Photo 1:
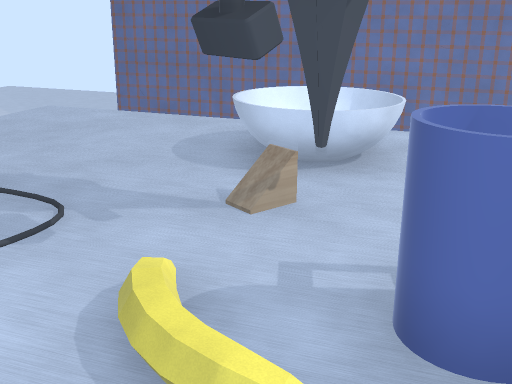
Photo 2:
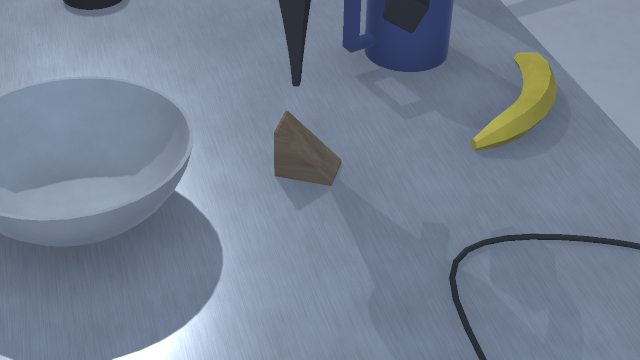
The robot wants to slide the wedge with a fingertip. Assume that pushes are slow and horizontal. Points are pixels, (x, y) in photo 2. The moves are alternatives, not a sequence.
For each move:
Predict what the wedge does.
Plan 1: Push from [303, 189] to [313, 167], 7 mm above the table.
It slides, and turns counterclockwise by about 25° (seen from above).
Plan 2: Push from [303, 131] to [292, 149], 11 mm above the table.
It slides, and turns counterclockwise by about 25° (seen from above).
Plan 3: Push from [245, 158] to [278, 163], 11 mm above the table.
It slides, and turns counterclockwise by about 10° (seen from above).
